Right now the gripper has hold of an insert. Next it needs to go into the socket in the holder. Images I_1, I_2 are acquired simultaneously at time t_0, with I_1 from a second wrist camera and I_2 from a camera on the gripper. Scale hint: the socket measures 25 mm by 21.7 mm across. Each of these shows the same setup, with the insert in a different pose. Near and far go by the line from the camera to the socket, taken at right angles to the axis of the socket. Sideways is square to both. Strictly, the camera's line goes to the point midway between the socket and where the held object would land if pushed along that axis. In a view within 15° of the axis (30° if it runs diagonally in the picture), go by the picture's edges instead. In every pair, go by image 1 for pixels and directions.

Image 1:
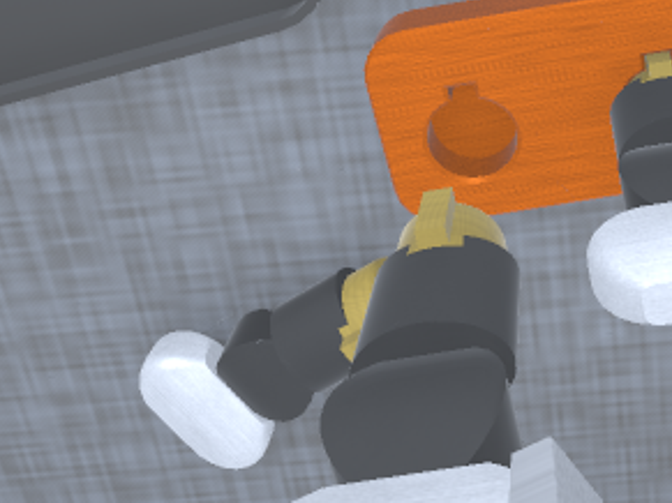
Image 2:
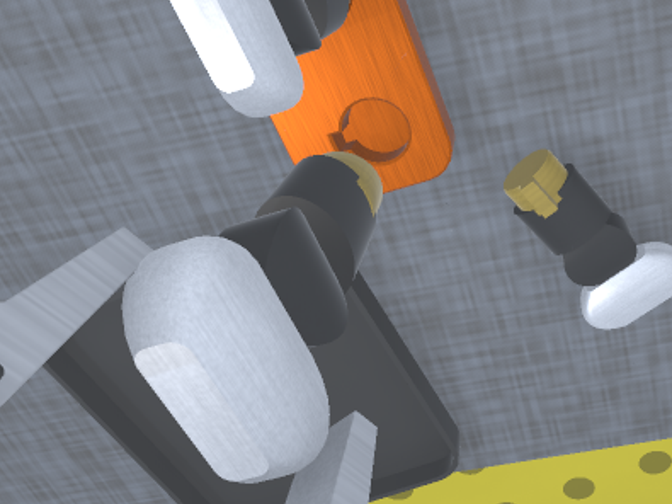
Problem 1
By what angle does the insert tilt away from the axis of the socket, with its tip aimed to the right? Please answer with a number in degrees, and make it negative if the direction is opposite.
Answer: 0
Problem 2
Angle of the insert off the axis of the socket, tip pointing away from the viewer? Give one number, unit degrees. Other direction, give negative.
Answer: 0
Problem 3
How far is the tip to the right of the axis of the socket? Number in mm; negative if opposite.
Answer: 0
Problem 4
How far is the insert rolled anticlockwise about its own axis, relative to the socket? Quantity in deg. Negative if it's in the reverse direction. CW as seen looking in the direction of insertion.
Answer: 0
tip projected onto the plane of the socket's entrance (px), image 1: [470, 140]

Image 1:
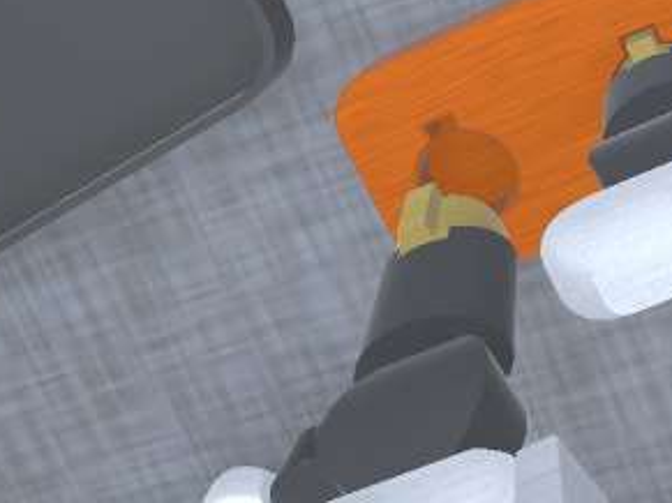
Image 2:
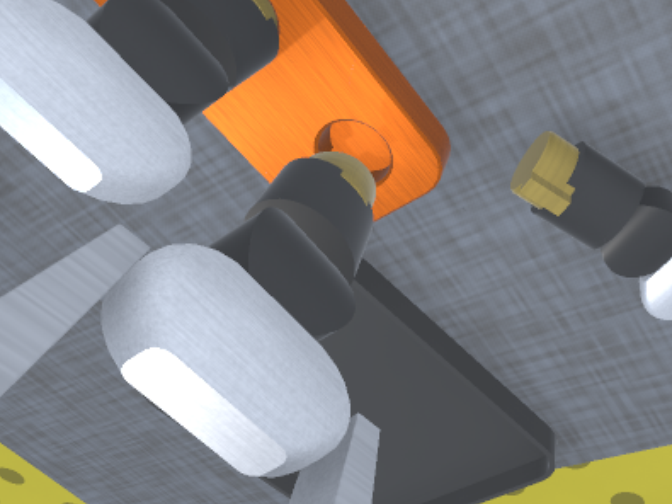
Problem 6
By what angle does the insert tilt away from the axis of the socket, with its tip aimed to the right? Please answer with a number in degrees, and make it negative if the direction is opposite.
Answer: -8
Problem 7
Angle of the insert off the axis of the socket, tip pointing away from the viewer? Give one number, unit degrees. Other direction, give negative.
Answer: -7
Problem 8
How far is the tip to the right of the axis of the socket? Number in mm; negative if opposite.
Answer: +2
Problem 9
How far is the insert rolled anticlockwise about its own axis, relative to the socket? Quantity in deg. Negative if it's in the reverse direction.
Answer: -1
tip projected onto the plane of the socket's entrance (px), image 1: [472, 193]
